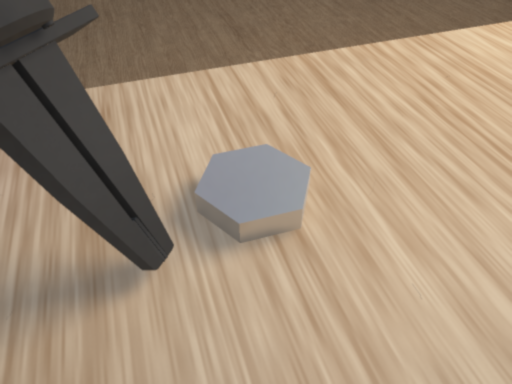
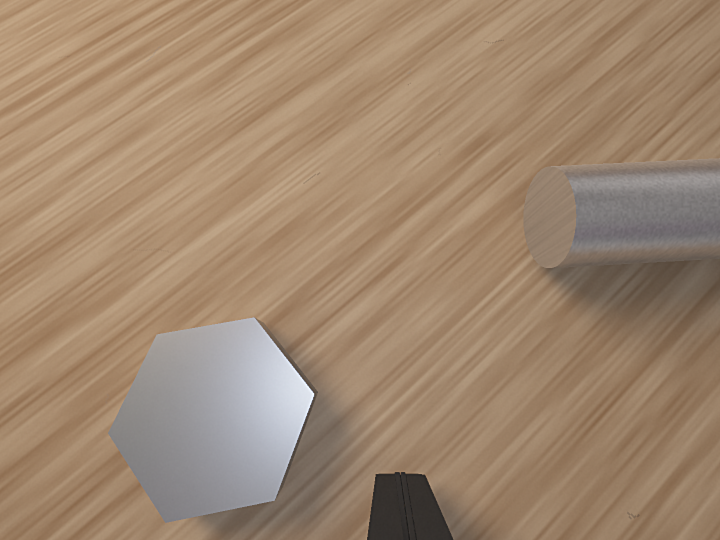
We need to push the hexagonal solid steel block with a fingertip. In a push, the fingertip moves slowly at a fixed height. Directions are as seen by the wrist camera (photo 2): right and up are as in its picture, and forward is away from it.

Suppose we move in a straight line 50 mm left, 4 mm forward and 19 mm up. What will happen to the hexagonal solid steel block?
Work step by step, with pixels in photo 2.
The push goes from [399, 482] to [262, 425].
In photo 2, it goes mostly left.
The center of mass is at [220, 411].
The push's line passes through the center of mass.
Pushing left, through the center of mass, slides it with almost no turn.
Answer: It slides along with almost no turn.

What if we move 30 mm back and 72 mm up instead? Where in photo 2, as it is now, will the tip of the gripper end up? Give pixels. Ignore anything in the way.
[410, 281]
